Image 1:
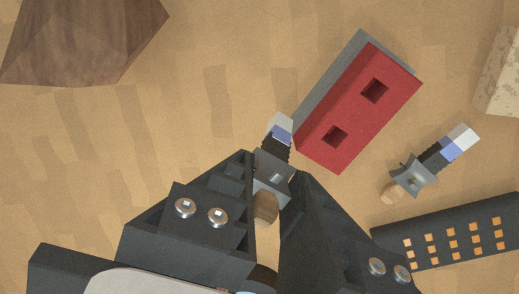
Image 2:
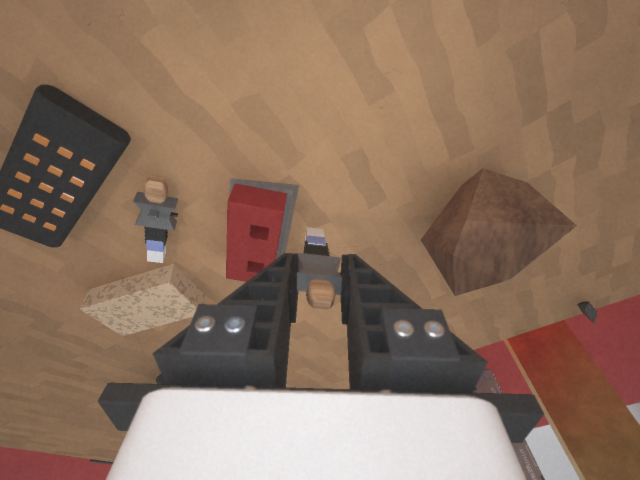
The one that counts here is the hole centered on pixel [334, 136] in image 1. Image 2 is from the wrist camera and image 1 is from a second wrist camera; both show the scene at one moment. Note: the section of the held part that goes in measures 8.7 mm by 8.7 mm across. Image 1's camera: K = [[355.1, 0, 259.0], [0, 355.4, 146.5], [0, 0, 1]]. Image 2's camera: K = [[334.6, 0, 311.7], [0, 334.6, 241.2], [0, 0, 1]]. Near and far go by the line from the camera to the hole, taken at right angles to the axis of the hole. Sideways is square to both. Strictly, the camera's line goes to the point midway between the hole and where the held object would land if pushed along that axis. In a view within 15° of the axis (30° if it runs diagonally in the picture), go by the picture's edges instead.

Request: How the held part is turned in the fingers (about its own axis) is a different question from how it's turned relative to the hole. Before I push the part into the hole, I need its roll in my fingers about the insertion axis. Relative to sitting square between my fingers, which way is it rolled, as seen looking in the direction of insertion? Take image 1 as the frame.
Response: Clockwise

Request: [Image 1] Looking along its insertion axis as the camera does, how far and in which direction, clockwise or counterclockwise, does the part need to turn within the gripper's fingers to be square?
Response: It needs to turn 8° counterclockwise in the fingers.

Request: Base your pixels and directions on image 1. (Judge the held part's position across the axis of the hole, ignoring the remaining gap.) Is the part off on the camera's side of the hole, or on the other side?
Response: the camera's side

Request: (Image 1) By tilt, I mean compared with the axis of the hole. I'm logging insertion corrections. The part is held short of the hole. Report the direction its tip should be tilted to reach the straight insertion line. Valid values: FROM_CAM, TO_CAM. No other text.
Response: FROM_CAM

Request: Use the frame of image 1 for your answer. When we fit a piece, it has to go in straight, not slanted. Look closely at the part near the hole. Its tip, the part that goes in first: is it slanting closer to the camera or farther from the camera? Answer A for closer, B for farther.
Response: A

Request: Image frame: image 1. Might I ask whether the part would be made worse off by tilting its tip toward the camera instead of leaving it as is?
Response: Yes

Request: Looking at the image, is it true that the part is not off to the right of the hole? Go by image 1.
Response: Yes

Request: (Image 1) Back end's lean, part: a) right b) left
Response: b

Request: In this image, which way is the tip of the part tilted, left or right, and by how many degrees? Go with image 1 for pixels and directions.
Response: Right, 16 degrees
